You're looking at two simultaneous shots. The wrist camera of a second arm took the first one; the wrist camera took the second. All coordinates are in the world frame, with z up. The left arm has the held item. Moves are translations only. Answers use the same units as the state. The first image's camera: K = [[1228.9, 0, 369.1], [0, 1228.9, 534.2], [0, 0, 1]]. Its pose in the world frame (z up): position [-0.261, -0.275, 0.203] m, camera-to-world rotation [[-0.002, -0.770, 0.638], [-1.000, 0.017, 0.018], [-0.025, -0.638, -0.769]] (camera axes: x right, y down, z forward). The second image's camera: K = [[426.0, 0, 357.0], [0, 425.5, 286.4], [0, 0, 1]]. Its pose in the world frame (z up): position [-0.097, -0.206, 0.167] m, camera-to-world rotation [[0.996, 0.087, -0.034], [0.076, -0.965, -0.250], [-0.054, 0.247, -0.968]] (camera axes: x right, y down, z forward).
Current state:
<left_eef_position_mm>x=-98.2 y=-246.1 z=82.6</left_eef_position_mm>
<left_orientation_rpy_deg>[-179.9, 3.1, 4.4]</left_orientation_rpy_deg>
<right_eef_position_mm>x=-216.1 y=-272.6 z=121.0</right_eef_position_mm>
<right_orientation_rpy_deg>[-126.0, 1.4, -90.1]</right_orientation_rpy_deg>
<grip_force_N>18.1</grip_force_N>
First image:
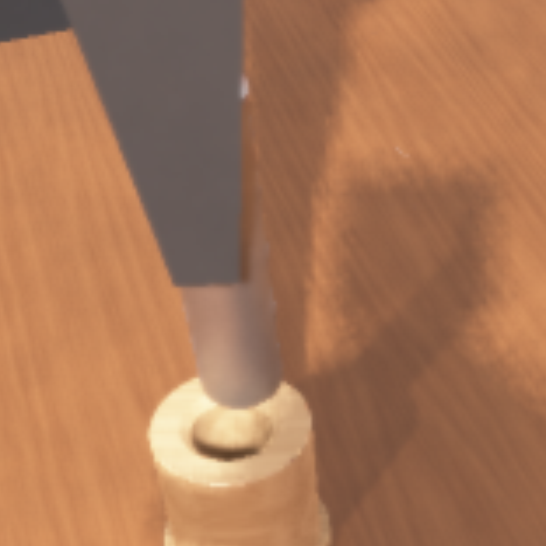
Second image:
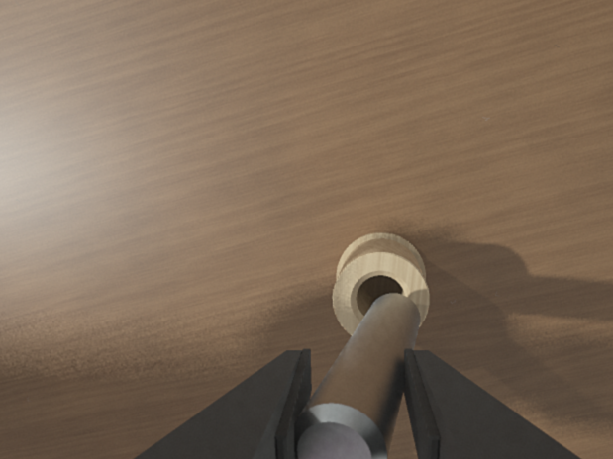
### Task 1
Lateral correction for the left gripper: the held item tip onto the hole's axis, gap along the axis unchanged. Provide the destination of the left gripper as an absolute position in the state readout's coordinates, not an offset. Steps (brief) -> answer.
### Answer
Now at x=-98.2 y=-246.1 z=82.6
Move by x=-4.8 y=2.7 z=0.0
x: -98.2 - 4.8 = -103.0
y: -246.1 + 2.7 = -243.4
z: 82.6 + 0.0 = 82.6
So: x=-103.0 y=-243.4 z=82.6
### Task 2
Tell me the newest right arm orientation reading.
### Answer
[-126.0, 1.4, -90.1]
